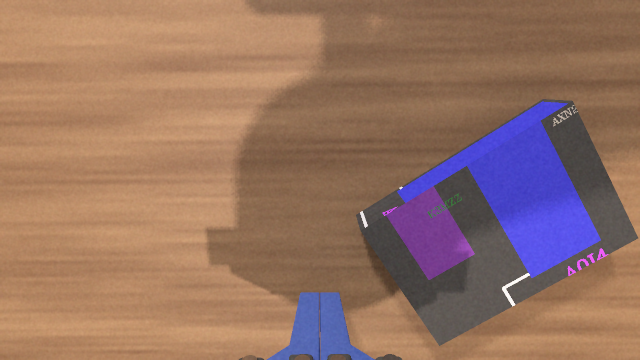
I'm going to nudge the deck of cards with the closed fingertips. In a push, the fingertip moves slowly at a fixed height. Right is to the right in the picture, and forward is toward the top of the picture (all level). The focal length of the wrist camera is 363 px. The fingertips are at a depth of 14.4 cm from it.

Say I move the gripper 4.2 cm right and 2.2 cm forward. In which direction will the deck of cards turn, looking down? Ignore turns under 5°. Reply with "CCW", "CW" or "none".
none

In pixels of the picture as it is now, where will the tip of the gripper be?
[430, 256]

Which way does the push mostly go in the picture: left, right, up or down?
right

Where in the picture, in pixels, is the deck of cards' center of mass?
[489, 225]

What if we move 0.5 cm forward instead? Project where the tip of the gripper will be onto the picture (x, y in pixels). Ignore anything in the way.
[319, 295]

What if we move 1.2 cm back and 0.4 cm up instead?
[319, 340]

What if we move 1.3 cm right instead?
[351, 306]

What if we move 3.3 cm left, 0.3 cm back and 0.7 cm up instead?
[233, 325]
